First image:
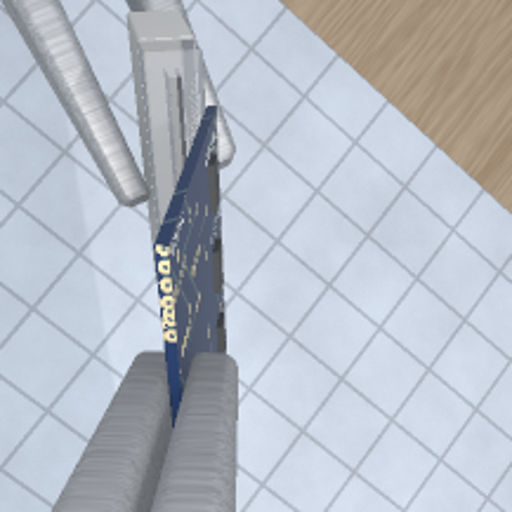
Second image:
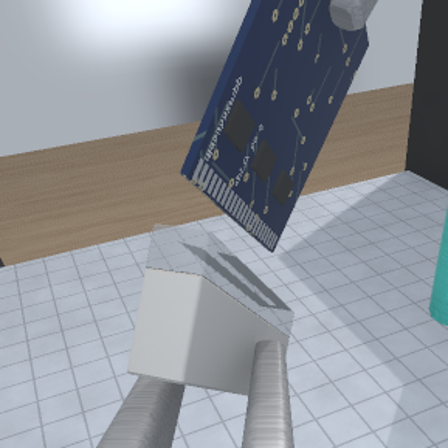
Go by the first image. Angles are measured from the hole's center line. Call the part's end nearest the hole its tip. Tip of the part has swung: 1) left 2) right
2
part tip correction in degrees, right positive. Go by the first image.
-15
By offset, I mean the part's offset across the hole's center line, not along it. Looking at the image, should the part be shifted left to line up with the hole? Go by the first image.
Yes
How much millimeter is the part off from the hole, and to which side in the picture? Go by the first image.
3.5 mm to the right
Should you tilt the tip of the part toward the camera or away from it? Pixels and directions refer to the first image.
toward
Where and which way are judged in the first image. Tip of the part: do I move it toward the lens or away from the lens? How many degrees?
Toward the lens, 9°
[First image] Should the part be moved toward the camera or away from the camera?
toward the camera
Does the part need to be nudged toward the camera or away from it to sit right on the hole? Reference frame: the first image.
Toward it
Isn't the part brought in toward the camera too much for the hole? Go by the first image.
No
